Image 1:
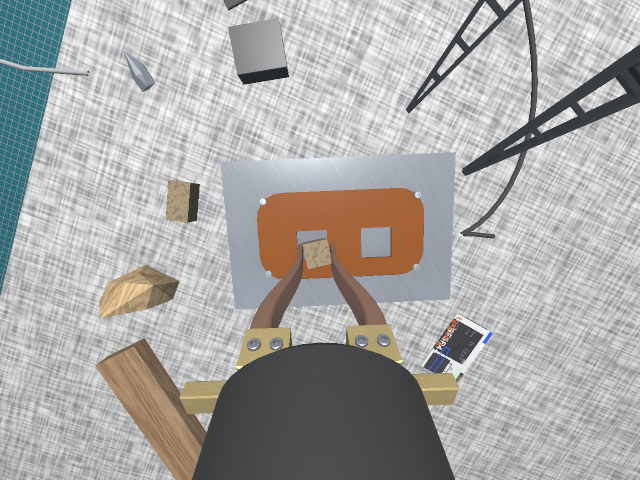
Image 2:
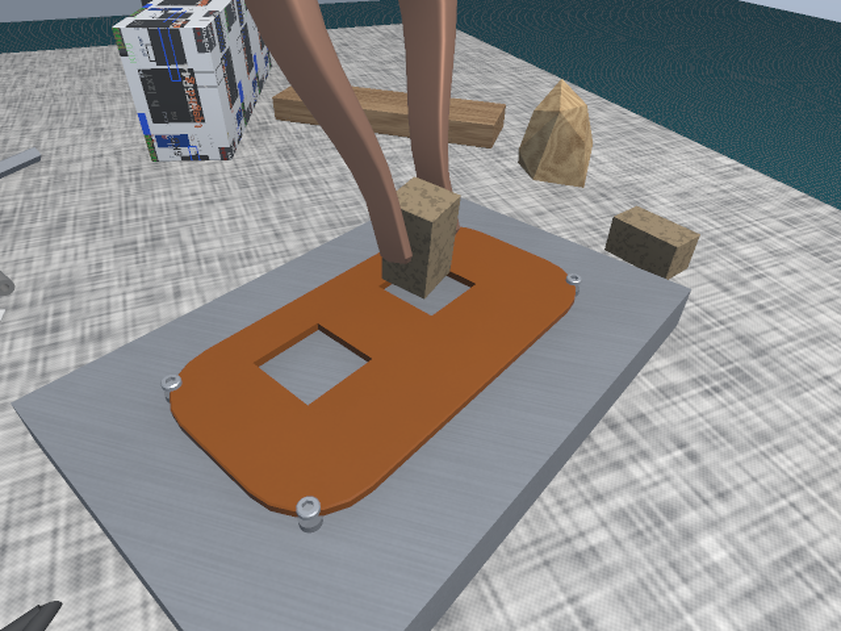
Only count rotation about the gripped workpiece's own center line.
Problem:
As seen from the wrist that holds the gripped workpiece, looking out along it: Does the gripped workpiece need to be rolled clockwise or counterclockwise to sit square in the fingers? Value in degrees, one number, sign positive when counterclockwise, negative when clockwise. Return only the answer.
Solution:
-11
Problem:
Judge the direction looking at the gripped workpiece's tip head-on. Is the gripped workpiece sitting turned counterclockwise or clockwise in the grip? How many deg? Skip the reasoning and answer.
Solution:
11° clockwise
